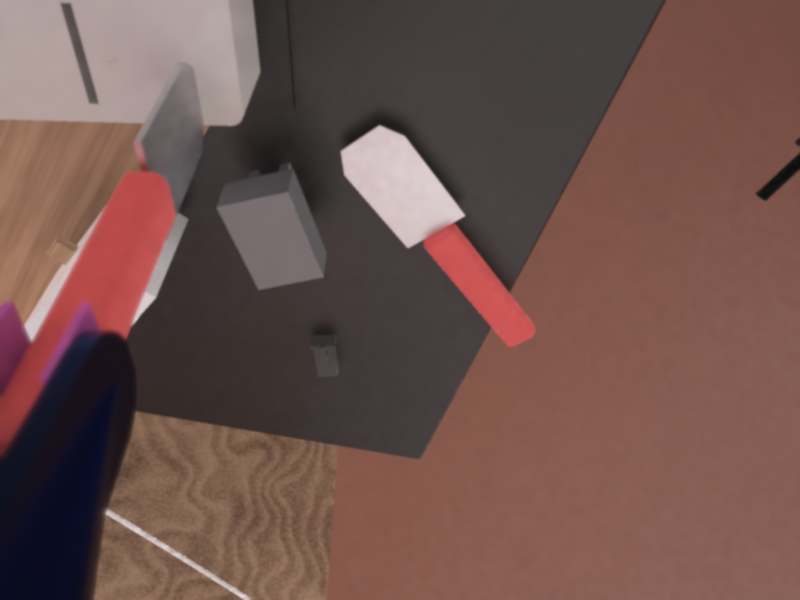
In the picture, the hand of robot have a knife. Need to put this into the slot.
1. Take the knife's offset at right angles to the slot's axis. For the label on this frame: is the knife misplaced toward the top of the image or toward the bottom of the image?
Bottom
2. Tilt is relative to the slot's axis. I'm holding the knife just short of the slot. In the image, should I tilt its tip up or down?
Down
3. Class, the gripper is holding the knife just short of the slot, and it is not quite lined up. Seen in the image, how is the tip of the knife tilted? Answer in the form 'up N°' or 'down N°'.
up 2°
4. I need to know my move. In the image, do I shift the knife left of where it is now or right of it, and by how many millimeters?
Left of it, 29.6 mm
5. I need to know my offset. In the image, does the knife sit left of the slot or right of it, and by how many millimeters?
Right of it, 29.6 mm
